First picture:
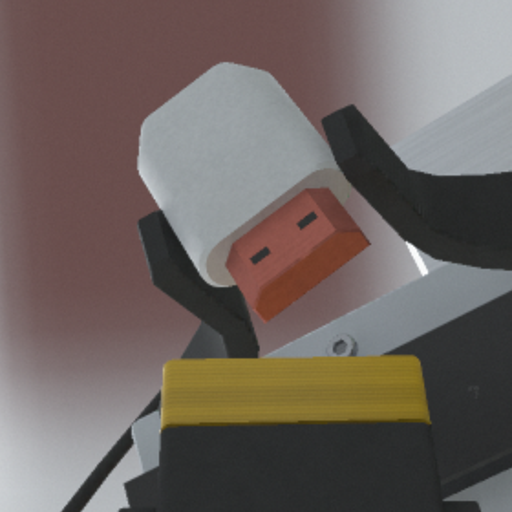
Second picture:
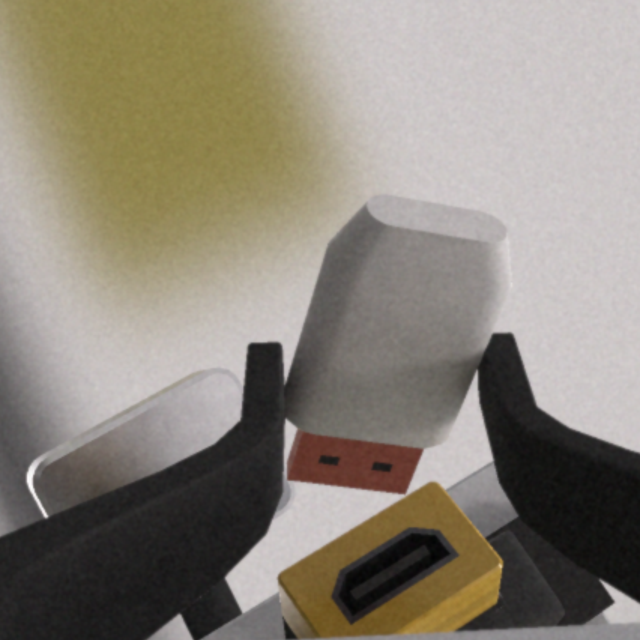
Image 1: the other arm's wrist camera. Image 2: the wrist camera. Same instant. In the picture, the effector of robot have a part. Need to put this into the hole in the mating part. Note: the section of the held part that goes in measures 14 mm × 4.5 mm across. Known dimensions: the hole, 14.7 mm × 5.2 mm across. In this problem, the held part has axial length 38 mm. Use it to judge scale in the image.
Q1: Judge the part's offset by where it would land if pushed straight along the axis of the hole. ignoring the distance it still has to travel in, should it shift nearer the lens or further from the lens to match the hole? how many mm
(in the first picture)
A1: further from the lens, 6 mm
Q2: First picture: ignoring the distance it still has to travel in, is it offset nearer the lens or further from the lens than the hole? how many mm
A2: nearer the lens, 6 mm
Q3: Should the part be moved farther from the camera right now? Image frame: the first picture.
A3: Yes
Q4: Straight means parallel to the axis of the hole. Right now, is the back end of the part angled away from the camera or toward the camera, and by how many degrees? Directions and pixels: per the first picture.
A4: Toward the camera, 3 degrees
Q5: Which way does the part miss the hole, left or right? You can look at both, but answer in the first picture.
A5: right
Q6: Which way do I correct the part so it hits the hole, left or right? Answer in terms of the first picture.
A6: left
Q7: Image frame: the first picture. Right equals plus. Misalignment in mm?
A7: 3 mm
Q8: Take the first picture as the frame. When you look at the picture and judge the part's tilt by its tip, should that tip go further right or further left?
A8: The tip should go further left.
